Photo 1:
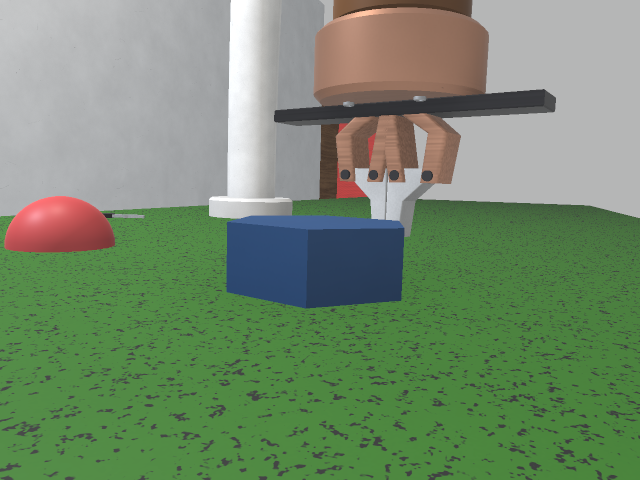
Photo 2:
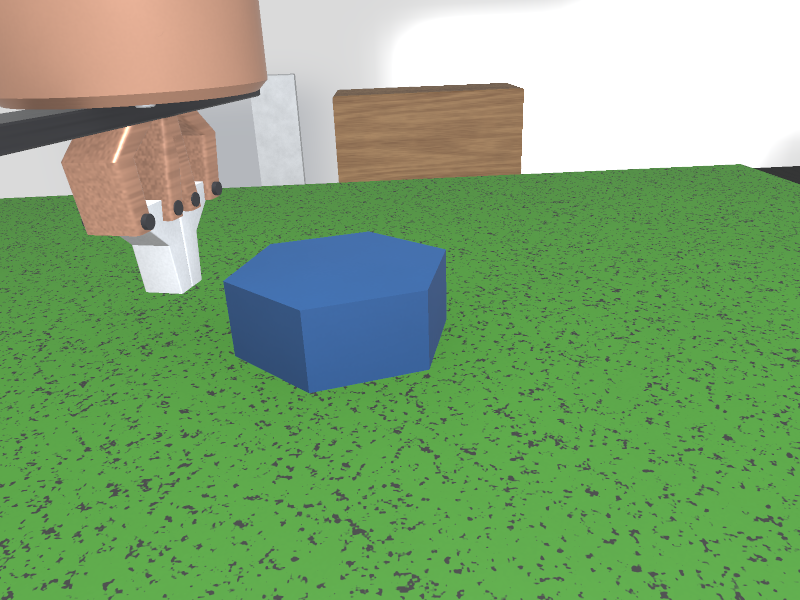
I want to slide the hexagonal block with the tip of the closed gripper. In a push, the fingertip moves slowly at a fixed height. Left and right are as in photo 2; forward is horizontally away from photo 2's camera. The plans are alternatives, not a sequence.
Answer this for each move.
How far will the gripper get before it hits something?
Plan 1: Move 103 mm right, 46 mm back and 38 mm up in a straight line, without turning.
About 22 mm
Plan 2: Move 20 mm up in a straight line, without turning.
All the way
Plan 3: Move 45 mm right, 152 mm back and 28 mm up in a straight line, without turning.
All the way
